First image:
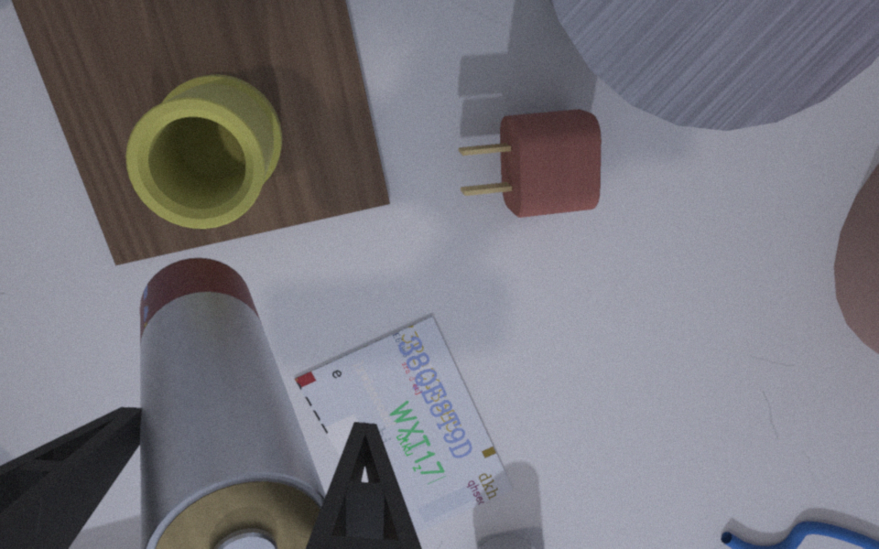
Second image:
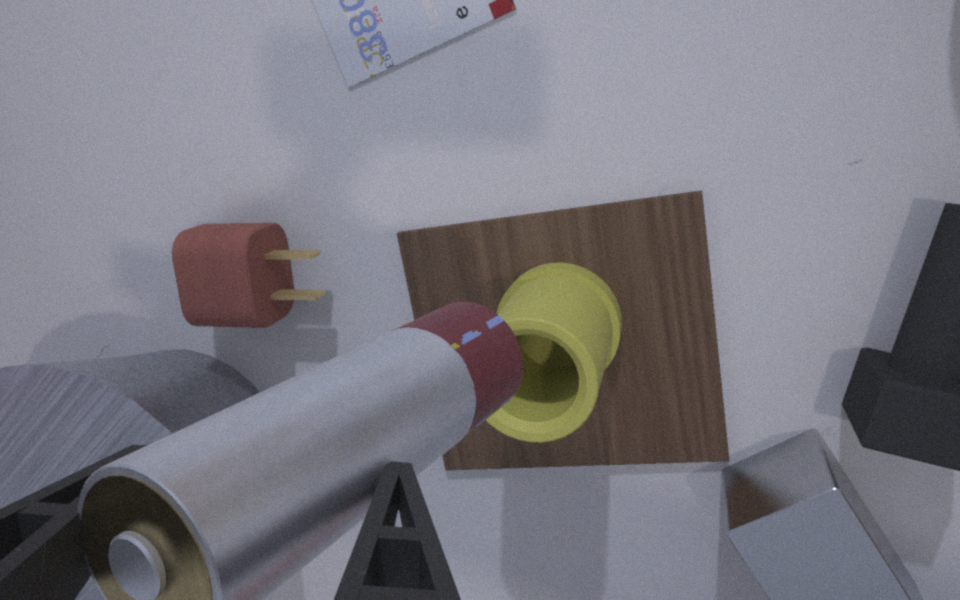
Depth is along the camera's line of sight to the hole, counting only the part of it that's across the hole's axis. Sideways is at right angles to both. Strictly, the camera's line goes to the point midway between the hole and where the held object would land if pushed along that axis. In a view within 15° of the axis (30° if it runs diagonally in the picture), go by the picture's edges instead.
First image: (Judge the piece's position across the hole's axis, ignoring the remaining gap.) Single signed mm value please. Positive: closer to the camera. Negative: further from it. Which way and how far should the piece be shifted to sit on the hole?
15.1

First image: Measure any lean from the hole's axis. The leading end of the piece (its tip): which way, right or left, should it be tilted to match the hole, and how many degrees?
Right, 12°

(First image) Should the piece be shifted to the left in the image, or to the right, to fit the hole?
It should be shifted to the left.

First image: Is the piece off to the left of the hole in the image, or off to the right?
It's off to the right.

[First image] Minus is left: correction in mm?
-14.8 mm
